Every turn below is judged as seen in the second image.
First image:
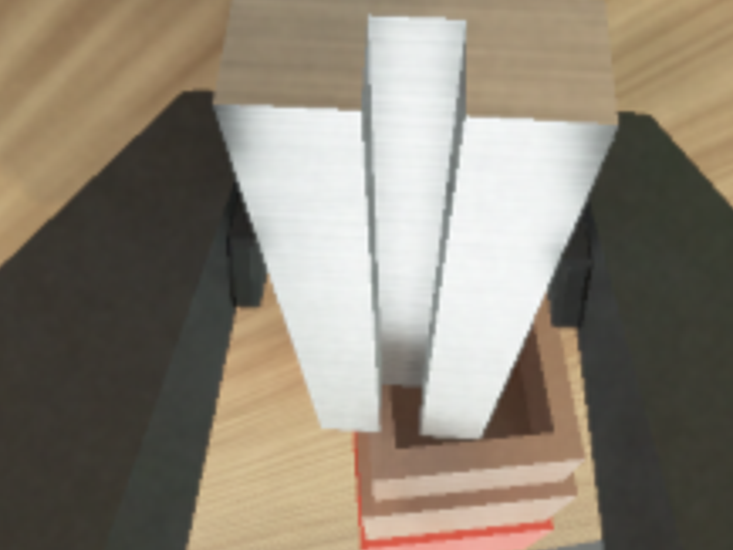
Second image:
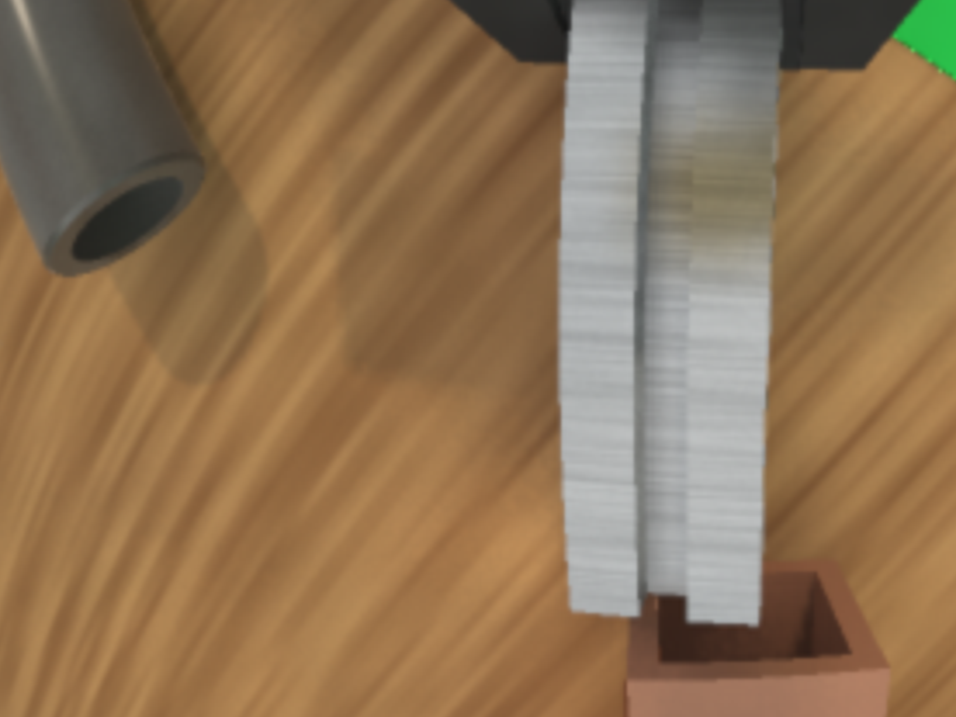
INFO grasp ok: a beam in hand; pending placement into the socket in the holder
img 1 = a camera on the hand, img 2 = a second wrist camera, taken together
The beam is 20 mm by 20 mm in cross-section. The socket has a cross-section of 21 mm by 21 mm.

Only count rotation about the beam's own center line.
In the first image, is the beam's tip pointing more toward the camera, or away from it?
away
